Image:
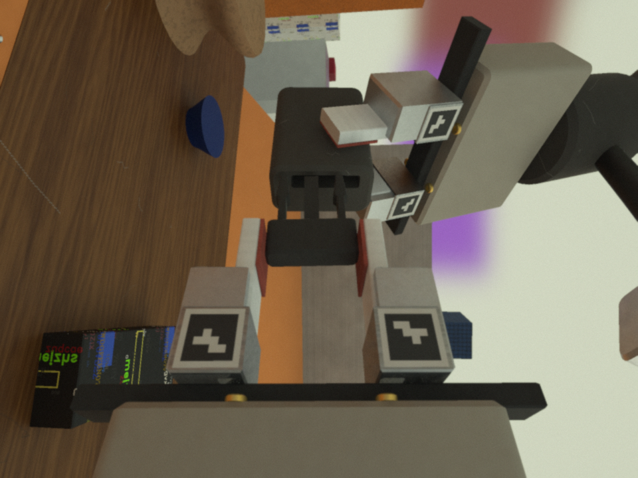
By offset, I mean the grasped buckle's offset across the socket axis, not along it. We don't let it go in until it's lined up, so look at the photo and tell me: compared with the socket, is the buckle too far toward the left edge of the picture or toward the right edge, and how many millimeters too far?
Toward the left edge, 5.5 mm

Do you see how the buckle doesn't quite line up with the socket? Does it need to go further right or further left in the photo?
It needs to go further right.

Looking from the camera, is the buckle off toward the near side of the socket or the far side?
Near side

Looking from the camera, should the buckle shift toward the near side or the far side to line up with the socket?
Far side

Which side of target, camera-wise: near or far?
Near.
